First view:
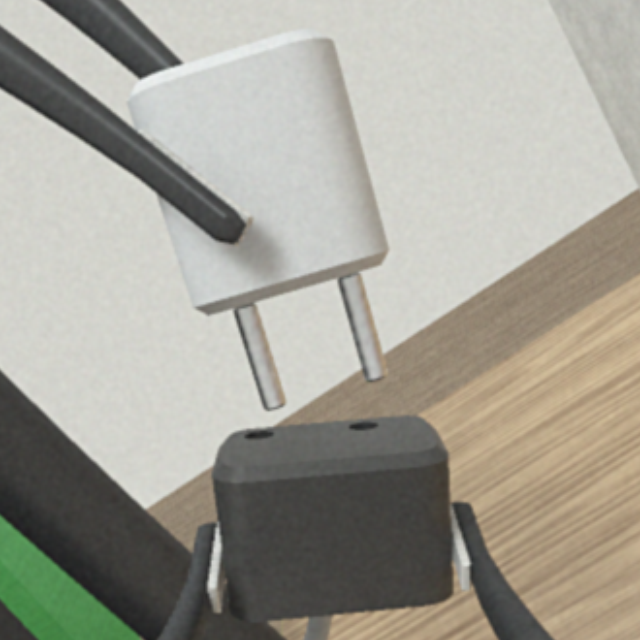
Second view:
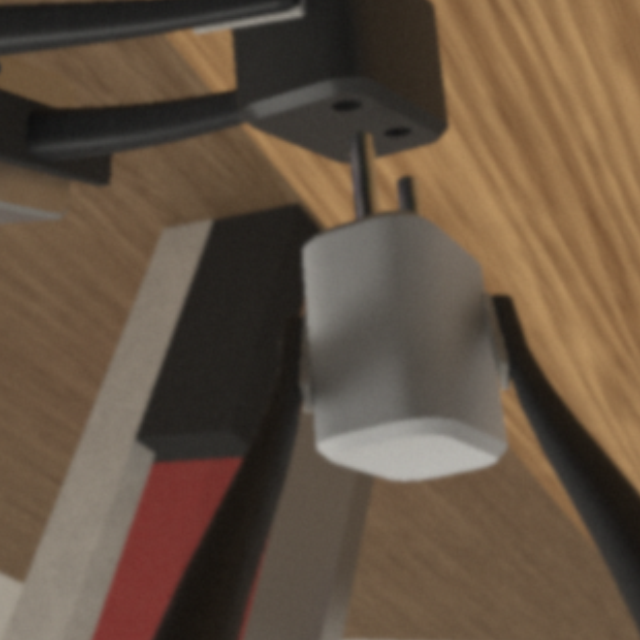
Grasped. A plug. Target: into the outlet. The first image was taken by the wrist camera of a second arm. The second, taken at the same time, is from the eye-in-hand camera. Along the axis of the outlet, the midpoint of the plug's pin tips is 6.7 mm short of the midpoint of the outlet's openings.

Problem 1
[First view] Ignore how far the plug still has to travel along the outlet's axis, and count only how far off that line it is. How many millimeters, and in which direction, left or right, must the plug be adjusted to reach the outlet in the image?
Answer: 3 mm, left

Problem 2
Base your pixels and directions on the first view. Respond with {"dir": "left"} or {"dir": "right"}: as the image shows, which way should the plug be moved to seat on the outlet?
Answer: {"dir": "left"}

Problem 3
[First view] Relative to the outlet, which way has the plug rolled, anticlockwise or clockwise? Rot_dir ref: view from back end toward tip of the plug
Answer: clockwise

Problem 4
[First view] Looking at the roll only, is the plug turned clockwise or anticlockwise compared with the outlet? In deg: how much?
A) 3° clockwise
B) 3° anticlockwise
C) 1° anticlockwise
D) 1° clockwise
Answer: A

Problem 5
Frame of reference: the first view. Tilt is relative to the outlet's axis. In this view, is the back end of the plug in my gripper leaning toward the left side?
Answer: Yes

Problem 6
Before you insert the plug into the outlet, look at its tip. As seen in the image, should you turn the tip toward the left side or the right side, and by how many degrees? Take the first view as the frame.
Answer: The left side, 11 degrees

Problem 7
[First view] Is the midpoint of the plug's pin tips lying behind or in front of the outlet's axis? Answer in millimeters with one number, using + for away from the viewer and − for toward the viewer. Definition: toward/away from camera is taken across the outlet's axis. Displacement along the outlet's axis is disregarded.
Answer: 0

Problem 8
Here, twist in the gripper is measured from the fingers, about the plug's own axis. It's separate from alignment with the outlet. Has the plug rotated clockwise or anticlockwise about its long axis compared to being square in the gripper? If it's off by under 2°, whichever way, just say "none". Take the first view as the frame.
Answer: anticlockwise

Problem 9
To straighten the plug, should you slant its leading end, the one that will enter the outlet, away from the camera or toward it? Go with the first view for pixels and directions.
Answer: away

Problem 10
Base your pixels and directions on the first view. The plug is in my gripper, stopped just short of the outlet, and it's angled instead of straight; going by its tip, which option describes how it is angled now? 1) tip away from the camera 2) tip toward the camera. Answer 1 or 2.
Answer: 2
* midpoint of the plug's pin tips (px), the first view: (326, 393)
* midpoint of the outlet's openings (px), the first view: (311, 430)
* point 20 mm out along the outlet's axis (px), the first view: (301, 320)
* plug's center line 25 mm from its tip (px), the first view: (285, 255)
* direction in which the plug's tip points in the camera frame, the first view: [0.27, 0.93, 0.25]
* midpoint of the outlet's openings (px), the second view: (373, 119)
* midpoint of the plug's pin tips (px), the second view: (384, 159)
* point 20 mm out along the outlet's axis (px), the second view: (384, 226)
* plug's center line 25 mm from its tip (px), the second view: (398, 283)
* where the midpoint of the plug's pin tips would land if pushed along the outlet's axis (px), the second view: (381, 124)
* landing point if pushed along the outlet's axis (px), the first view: (329, 429)
